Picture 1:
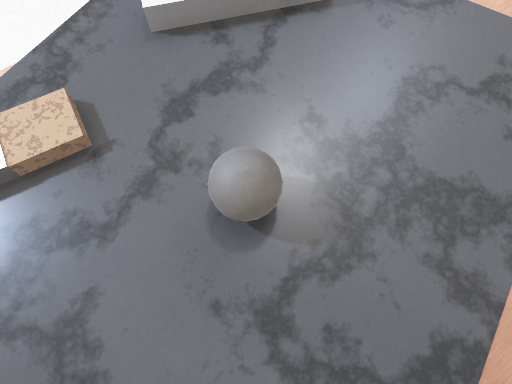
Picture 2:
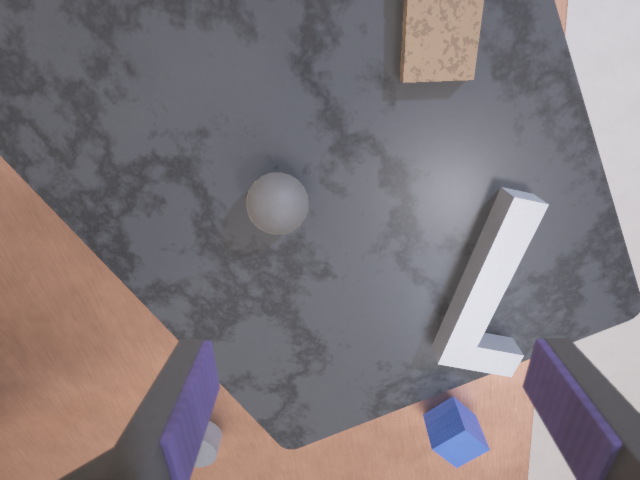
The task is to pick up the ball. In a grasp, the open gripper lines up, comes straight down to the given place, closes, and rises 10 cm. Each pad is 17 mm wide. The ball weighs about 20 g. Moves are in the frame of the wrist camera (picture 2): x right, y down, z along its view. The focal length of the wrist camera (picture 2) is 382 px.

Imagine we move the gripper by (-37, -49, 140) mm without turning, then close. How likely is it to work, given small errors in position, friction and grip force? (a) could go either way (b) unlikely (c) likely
a
